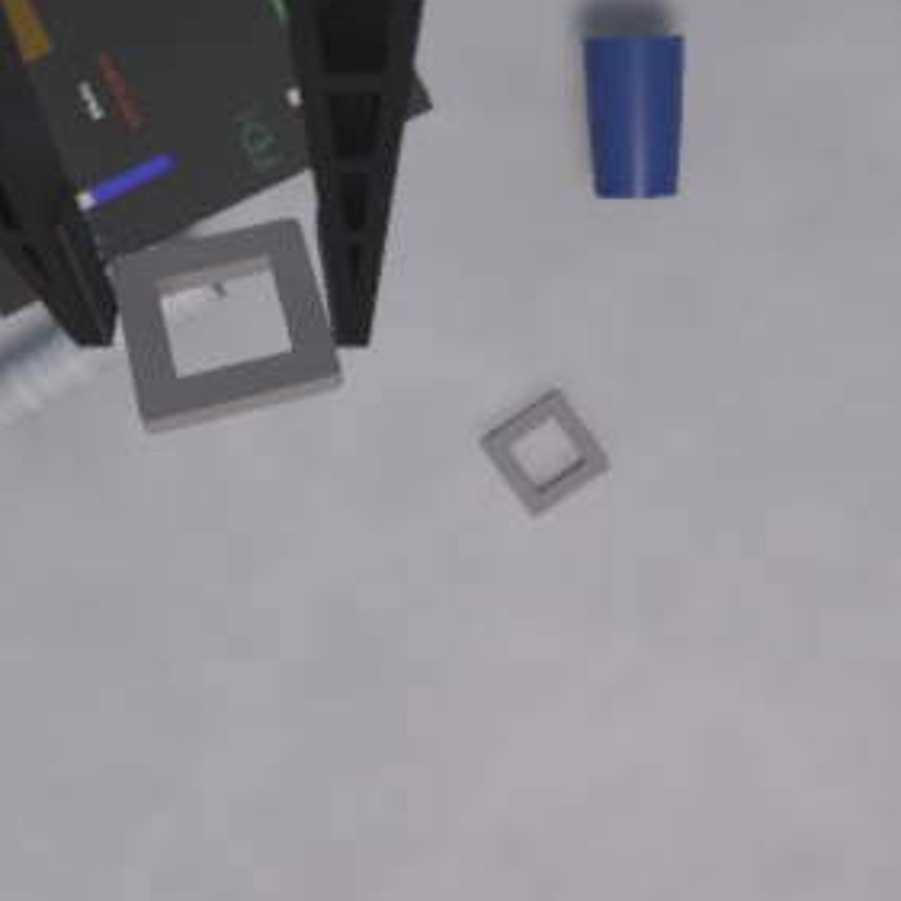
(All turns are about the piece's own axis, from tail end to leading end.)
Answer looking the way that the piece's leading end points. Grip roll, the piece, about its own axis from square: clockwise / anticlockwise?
anticlockwise
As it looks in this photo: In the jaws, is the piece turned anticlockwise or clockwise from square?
anticlockwise
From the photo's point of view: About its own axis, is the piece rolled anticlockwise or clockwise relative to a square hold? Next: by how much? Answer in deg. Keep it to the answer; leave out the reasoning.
anticlockwise, 17°
